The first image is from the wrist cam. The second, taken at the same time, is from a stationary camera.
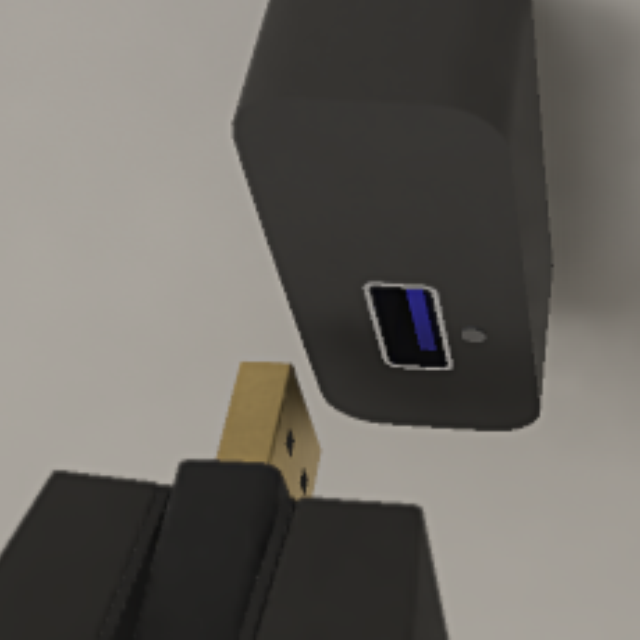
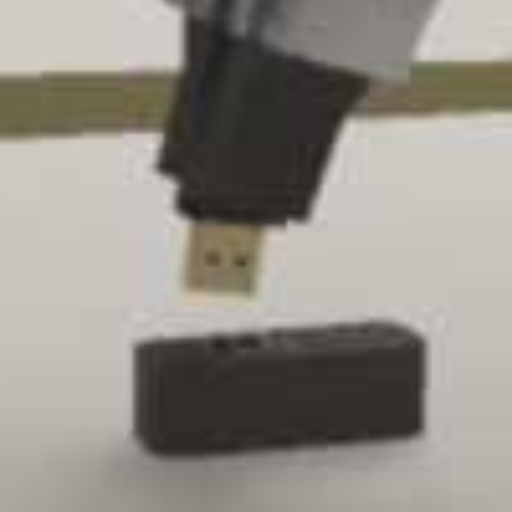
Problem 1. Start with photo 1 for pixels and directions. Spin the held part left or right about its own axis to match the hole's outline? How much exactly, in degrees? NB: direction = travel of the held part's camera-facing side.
2.4° right

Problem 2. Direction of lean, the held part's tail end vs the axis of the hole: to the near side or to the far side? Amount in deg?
9.9° to the near side

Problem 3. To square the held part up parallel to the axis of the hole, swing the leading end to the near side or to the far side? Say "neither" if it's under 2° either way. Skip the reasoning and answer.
near side

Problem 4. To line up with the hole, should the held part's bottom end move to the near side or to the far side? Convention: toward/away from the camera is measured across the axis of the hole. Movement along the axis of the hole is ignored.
near side

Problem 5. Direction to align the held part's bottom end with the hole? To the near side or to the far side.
near side
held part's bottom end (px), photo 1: [282, 406]
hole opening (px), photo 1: [409, 328]
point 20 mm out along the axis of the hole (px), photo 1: [377, 547]
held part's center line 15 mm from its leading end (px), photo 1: [249, 556]
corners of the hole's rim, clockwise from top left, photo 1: [367, 284], [431, 288], [448, 368], [389, 364]
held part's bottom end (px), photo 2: [216, 291]
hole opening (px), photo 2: [247, 344]
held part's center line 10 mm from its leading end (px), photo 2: [227, 232]
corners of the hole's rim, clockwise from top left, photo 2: [206, 344], [279, 338], [288, 345], [215, 351]
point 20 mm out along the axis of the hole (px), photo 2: [247, 225]
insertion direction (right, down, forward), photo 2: [0.04, 0.93, 0.36]
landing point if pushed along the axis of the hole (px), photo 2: [216, 333]
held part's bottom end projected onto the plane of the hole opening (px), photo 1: [296, 333]
